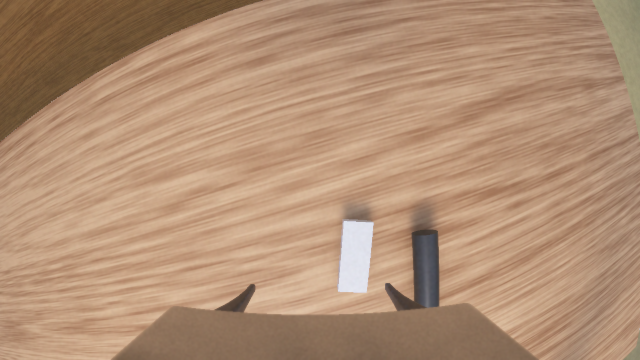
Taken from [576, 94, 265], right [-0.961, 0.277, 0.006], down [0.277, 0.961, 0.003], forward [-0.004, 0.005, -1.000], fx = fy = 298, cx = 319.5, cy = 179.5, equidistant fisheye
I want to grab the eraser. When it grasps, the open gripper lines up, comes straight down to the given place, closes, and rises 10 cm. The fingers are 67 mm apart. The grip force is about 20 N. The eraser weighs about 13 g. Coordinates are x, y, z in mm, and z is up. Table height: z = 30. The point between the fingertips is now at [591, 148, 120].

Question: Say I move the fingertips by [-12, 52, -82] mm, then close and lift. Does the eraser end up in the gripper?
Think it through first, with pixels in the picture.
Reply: Open fingertips: [310, 306] and [391, 303]
Their height above the table: 8 mm
Way in: clear.
Between the pads: nothing. They close 11 mm to the side of it.
Answer: No

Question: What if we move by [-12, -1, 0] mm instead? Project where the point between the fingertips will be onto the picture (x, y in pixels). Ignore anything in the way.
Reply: [342, 280]

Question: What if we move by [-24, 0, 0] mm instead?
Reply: [366, 275]

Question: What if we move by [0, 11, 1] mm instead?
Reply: [326, 308]

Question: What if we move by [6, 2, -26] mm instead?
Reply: [310, 279]

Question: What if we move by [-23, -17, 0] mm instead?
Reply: [355, 245]

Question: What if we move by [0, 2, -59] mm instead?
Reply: [320, 261]

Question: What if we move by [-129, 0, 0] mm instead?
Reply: [530, 212]
